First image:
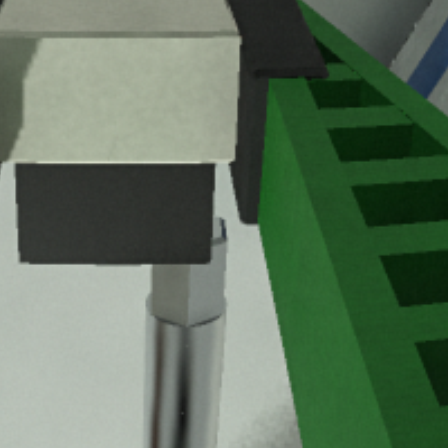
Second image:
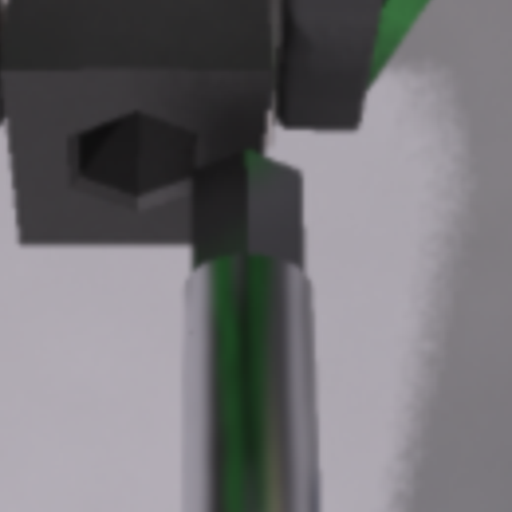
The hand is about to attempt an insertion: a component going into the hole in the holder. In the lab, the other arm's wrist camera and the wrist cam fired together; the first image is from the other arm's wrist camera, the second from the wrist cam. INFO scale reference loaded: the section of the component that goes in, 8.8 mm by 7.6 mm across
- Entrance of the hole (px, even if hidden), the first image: (115, 213)
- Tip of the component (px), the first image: (189, 226)
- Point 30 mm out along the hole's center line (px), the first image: (114, 423)
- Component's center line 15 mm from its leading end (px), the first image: (184, 338)
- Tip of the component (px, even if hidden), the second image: (246, 184)
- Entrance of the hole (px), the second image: (136, 162)
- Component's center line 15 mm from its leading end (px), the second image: (248, 352)
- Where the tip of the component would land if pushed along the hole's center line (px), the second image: (245, 166)
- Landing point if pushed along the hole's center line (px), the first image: (189, 211)
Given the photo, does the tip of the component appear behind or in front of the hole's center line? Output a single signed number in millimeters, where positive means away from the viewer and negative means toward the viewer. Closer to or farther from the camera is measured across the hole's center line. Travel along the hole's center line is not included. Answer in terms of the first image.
0.5
